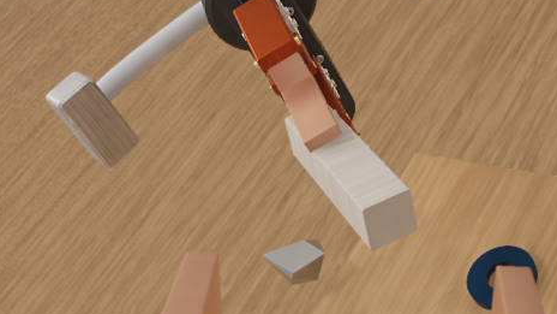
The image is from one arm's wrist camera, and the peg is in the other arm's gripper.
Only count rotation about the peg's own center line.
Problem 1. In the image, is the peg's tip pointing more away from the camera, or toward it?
toward
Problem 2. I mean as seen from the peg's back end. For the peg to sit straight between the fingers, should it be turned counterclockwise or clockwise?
clockwise
